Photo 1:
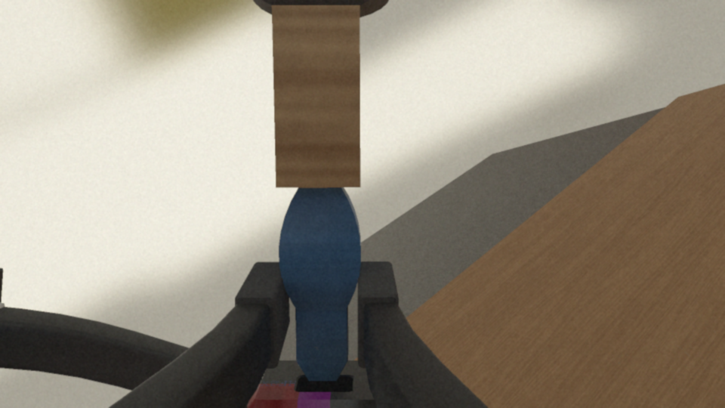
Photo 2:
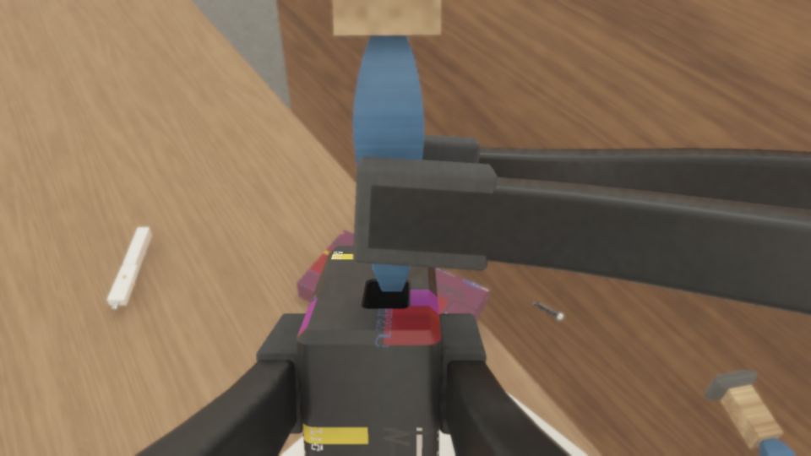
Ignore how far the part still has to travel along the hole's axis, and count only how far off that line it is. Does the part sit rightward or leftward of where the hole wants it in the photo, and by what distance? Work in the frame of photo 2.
Rightward, 1 mm
